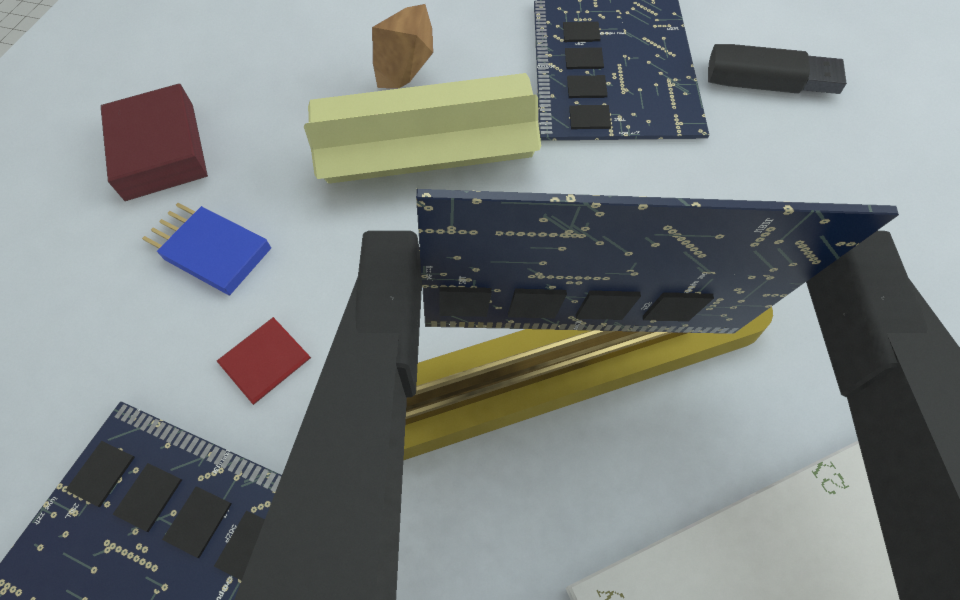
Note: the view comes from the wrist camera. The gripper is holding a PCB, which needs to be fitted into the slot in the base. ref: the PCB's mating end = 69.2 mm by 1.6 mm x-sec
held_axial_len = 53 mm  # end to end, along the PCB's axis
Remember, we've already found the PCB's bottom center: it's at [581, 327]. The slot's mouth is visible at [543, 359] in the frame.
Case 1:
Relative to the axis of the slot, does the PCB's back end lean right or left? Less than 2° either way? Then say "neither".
Right

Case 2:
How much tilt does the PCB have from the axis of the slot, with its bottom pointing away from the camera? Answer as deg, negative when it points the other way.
6

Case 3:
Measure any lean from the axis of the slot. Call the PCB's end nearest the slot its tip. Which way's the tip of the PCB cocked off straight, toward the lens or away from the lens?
Away

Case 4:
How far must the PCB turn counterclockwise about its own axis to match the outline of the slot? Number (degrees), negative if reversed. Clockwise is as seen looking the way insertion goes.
18

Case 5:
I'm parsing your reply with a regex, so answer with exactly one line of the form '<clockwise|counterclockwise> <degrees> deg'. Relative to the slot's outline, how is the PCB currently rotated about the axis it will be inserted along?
clockwise 18 deg

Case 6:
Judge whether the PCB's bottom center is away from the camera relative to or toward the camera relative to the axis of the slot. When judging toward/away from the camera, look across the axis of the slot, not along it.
Away

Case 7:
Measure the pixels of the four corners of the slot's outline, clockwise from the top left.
[398, 399], [676, 310], [681, 320], [401, 411]

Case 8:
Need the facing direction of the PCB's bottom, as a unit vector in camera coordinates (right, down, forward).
[-0.06, 0.38, 0.92]

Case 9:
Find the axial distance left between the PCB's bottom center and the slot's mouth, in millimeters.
11.2 mm

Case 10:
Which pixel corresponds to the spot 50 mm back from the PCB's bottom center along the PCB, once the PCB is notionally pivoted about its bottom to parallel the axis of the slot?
[617, 176]

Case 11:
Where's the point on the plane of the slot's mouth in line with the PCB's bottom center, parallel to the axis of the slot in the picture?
[576, 348]

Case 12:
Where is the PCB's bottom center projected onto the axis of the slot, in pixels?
[546, 338]
